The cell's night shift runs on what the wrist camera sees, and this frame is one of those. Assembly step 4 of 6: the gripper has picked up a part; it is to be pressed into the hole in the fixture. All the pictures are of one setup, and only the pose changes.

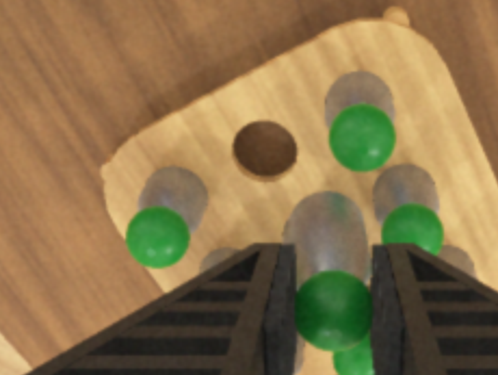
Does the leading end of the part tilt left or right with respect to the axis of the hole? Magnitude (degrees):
3° left

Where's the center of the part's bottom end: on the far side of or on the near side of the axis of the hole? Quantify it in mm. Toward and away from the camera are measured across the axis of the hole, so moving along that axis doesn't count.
2.2 mm to the far side
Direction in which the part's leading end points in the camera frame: [-0.05, -0.51, 0.86]

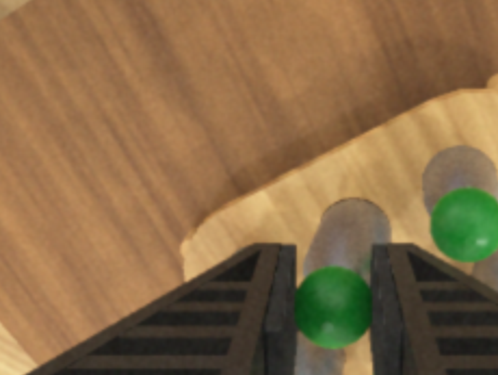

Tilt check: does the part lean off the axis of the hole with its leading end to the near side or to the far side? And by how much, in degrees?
2° to the far side

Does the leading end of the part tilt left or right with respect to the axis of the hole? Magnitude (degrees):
4° right

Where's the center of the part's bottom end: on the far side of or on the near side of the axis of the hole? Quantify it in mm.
2.8 mm to the near side
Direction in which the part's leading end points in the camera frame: [0.14, -0.43, 0.89]

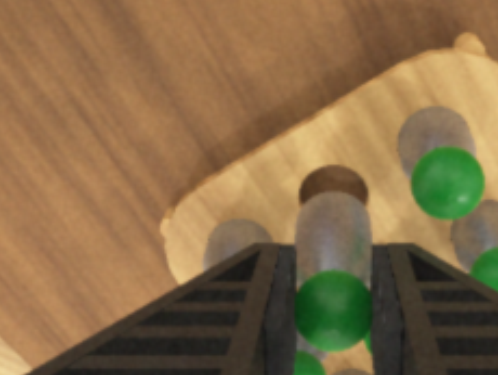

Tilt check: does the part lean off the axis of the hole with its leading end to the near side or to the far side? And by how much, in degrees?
0°

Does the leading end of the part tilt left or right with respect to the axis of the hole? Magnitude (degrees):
0°

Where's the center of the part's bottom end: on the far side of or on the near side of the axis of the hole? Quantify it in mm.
0.0 mm
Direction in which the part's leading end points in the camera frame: [0.00, -0.50, 0.86]

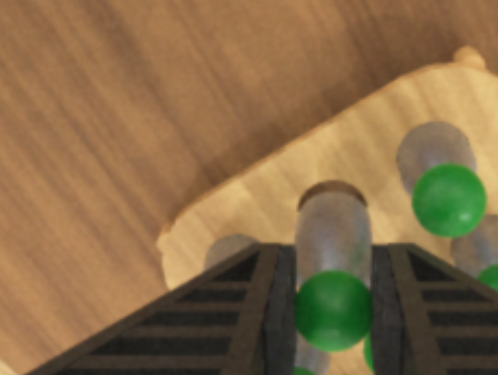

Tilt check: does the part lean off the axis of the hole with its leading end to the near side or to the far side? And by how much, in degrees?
0°

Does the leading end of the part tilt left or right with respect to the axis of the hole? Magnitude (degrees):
1° right

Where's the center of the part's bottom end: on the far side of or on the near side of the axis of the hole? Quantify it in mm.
2.0 mm to the near side
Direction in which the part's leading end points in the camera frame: [0.00, -0.50, 0.86]

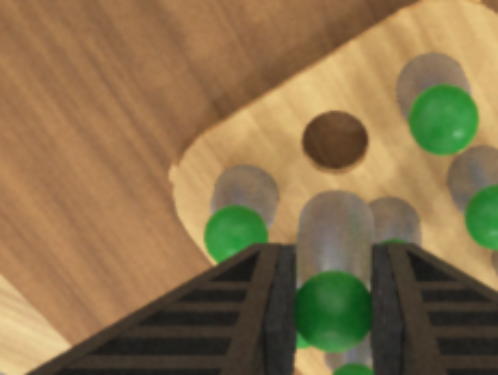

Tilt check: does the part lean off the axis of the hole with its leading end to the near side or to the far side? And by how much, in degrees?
1° to the near side

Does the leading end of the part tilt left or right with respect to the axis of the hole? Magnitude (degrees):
1° right

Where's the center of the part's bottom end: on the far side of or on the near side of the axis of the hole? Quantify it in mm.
6.6 mm to the far side
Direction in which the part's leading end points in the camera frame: [0.02, -0.52, 0.85]

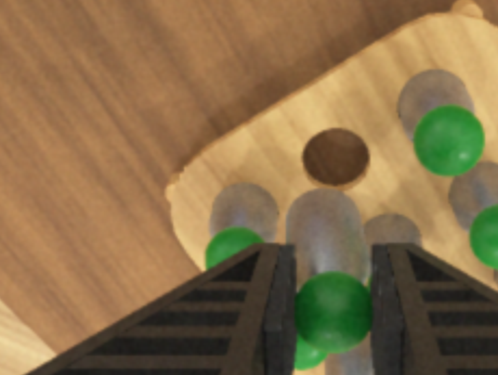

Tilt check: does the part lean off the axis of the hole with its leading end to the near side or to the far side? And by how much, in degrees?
2° to the near side

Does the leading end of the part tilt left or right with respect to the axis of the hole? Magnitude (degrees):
2° left

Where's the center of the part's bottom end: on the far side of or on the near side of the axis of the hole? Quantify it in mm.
3.6 mm to the far side
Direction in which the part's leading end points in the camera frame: [-0.07, -0.54, 0.84]

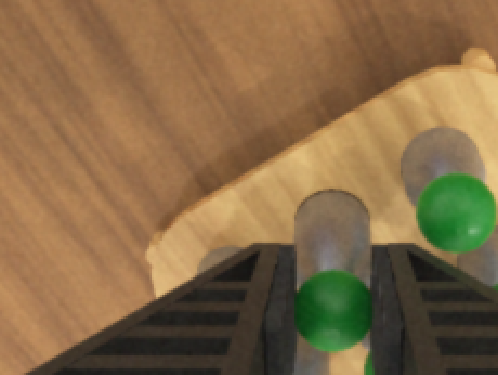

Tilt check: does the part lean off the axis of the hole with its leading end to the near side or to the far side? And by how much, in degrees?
0°

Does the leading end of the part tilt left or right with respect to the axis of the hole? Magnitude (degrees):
0°

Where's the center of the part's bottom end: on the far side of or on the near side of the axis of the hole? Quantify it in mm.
0.1 mm to the far side
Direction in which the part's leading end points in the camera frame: [-0.01, -0.50, 0.86]

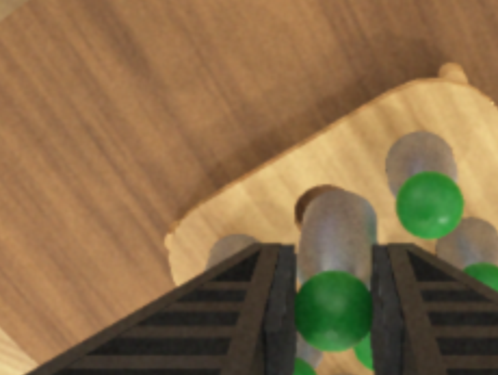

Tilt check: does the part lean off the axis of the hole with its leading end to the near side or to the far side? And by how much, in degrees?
1° to the near side

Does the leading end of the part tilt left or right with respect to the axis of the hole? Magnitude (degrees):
2° right

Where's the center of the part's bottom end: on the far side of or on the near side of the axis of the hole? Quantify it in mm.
8.0 mm to the near side
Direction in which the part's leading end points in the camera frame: [0.04, -0.52, 0.85]
